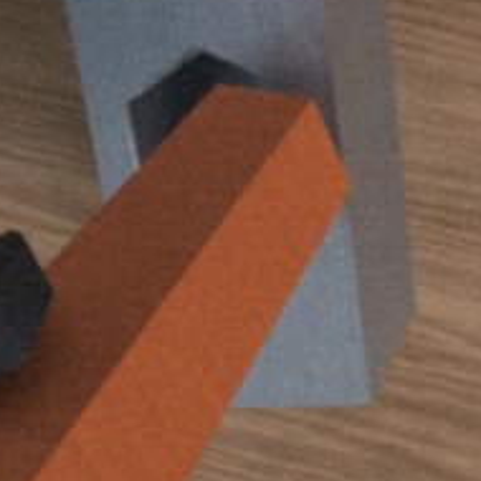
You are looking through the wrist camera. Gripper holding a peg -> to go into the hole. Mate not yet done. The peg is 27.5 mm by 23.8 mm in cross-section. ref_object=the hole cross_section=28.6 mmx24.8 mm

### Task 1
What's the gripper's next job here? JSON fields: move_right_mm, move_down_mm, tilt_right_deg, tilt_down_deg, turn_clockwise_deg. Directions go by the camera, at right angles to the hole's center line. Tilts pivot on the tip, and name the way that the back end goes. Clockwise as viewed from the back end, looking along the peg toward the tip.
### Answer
{"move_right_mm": -10.9, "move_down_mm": -0.5, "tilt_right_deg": -1, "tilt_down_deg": -4, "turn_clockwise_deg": 16}
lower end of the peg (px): (259, 171)
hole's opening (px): (209, 143)
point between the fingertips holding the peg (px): (61, 443)
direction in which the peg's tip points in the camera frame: [0.24, -0.52, 0.82]
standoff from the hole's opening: 11 mm
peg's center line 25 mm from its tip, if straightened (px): (208, 224)
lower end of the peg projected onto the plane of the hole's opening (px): (278, 151)
